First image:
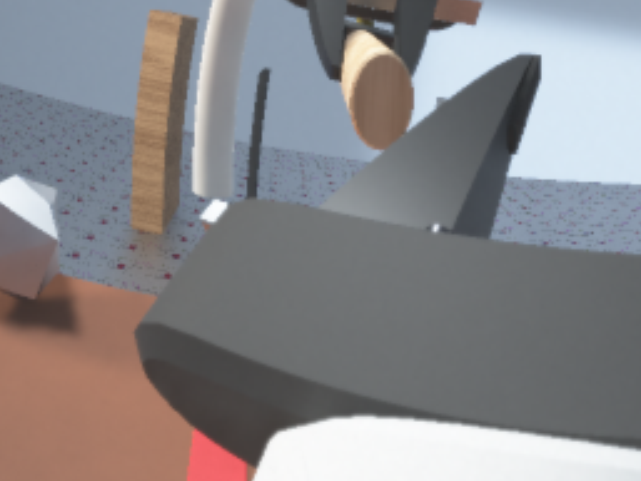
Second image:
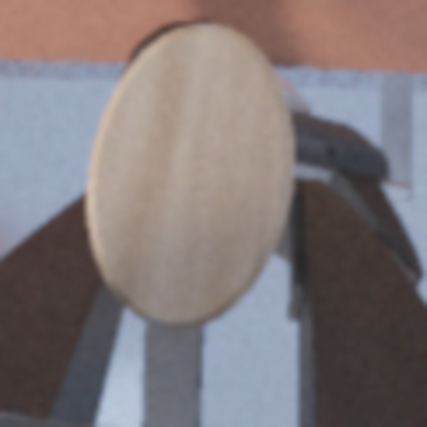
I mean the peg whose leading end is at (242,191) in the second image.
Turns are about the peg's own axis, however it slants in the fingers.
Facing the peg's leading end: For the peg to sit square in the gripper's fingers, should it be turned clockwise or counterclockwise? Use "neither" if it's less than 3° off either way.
clockwise

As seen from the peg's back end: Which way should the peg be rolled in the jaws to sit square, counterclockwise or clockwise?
counterclockwise
